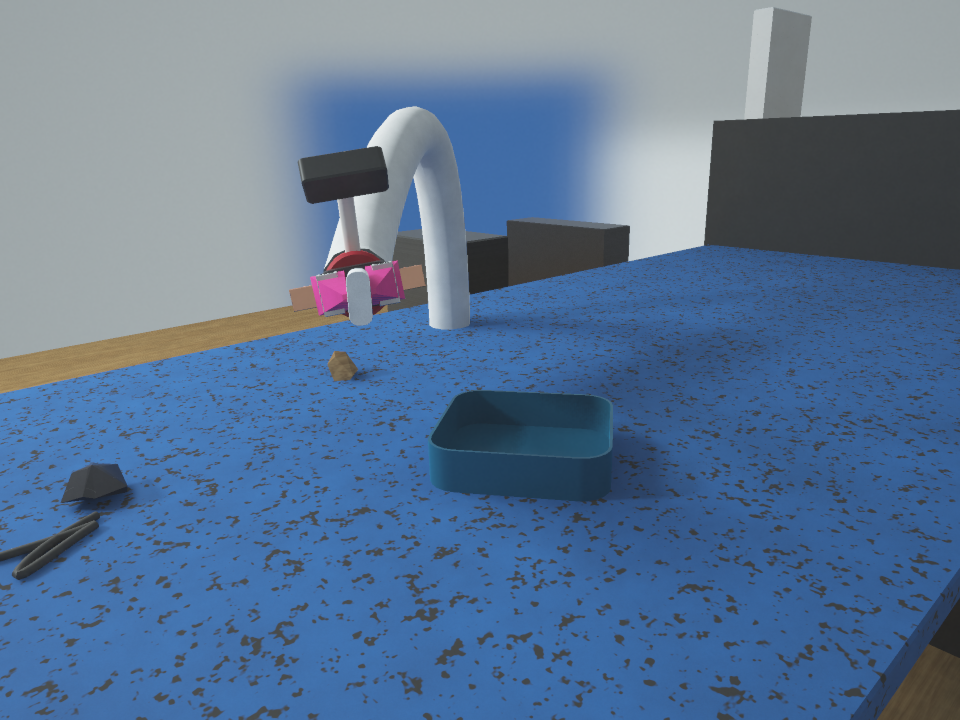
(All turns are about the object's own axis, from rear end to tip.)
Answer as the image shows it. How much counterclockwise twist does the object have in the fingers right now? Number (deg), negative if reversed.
-7

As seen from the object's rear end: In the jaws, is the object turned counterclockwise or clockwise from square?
Counterclockwise
